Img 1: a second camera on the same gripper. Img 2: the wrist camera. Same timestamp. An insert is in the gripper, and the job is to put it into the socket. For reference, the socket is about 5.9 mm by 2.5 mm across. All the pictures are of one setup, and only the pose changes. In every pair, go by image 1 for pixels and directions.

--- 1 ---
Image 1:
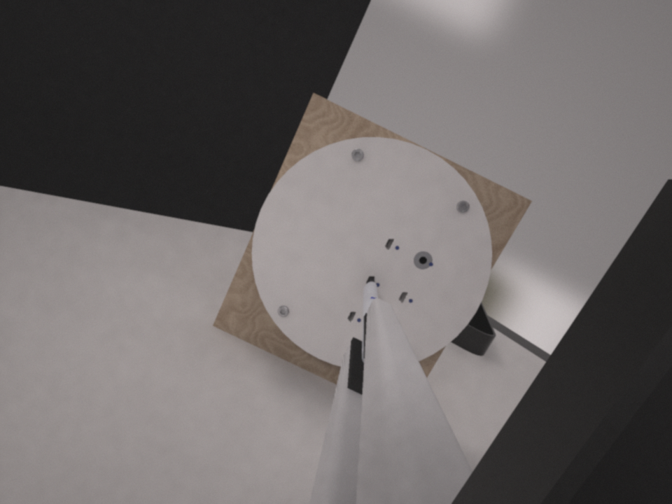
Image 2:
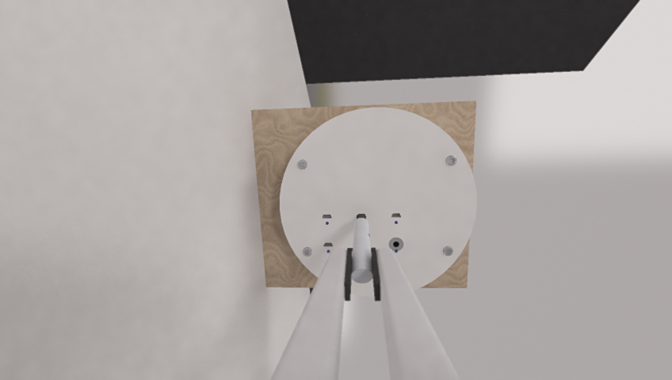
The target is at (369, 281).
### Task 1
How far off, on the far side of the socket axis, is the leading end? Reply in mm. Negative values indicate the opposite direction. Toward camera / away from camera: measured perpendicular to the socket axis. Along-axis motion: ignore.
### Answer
0.0
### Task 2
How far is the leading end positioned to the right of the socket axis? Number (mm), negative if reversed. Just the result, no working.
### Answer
0.0
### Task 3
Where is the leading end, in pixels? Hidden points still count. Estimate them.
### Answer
(369, 281)

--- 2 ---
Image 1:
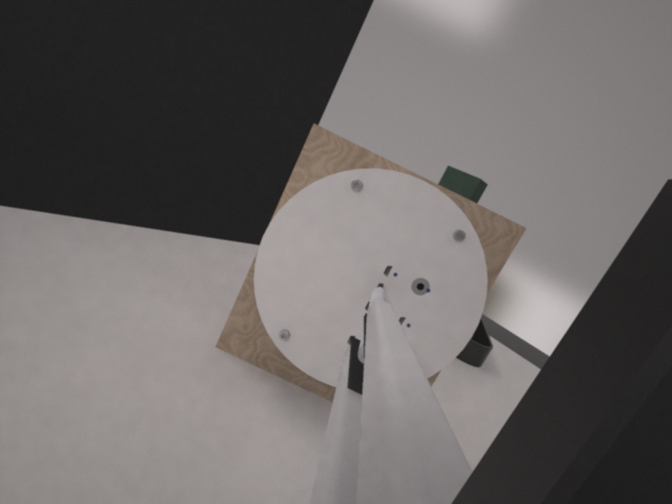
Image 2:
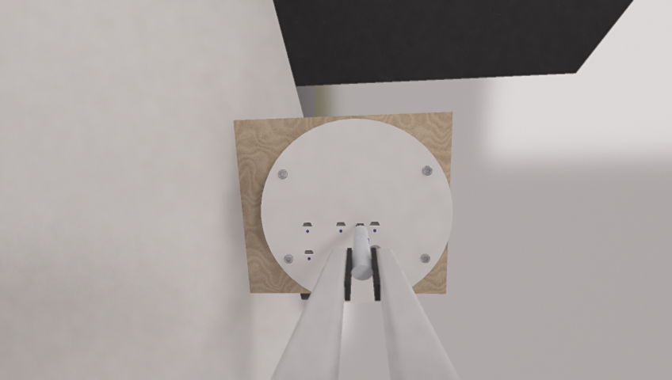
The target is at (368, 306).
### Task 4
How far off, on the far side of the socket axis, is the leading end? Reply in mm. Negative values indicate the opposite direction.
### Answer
-10.3
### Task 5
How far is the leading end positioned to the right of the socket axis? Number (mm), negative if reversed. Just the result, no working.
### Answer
5.8
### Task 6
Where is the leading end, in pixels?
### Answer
(379, 287)

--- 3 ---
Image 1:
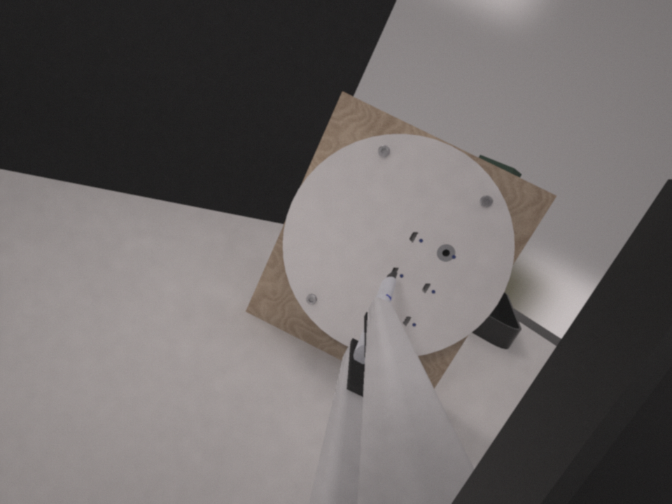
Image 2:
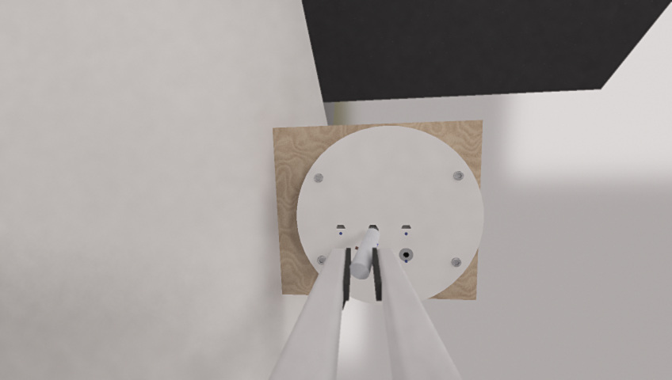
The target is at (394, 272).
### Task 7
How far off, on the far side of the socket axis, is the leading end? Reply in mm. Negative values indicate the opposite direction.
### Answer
-2.0
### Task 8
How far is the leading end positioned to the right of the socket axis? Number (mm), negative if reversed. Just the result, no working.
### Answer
-1.2
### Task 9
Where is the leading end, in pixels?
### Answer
(391, 274)

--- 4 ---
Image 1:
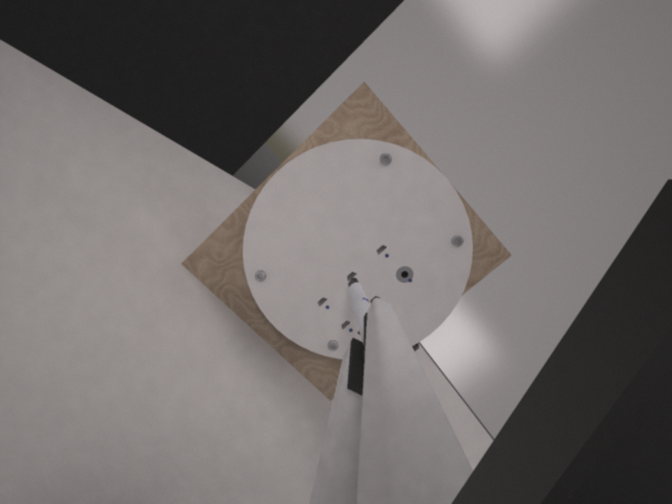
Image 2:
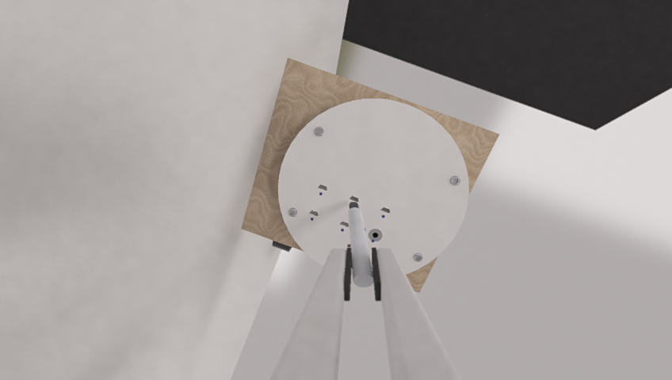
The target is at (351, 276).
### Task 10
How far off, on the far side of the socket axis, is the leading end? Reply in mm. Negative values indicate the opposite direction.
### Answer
-0.1
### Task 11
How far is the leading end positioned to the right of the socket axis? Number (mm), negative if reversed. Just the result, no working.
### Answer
0.1
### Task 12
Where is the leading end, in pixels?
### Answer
(351, 281)
